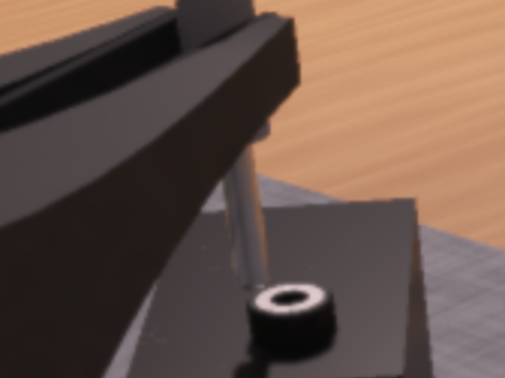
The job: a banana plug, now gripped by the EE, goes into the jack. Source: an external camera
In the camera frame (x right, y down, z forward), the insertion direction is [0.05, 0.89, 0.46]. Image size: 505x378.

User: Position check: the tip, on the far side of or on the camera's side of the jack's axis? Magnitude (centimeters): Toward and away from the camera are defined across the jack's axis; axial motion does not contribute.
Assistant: 0.10 cm to the camera's side
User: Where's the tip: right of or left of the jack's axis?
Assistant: left
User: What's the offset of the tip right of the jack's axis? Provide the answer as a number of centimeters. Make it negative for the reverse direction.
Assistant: -0.38
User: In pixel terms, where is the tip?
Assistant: [254, 285]
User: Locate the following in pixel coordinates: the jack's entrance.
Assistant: [289, 298]
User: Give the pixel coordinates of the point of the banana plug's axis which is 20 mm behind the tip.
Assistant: [230, 118]
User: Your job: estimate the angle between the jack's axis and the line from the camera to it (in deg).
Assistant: 67
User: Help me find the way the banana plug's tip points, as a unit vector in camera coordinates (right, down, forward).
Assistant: [0.06, 0.89, 0.46]
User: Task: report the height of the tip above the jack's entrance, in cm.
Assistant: 0.26
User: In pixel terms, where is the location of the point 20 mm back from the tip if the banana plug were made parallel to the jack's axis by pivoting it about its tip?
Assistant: [231, 118]
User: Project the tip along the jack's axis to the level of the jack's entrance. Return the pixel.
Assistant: [256, 305]
